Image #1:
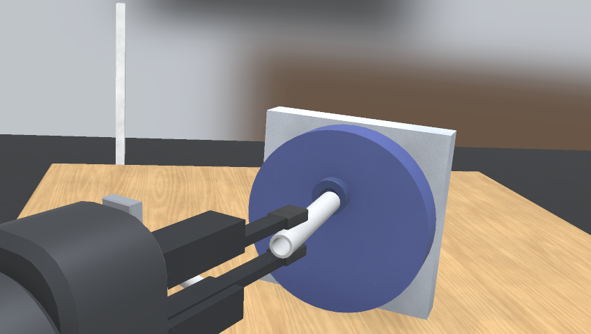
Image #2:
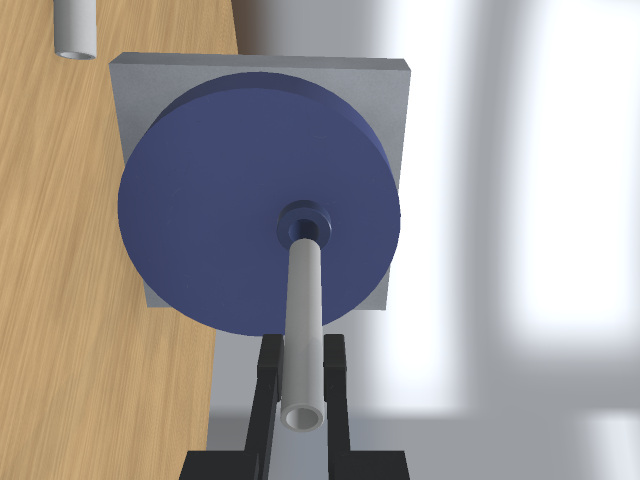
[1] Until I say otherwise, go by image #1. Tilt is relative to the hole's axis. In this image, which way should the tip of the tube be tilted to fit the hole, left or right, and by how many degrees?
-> Right, 2.8 degrees

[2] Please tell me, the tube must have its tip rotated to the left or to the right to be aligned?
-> To the right.

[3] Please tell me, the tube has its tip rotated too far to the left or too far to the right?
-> Too far to the left.

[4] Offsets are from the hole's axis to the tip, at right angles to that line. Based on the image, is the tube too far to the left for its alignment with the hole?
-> No

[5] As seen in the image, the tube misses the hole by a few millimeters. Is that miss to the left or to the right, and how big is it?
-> To the right, 4 mm
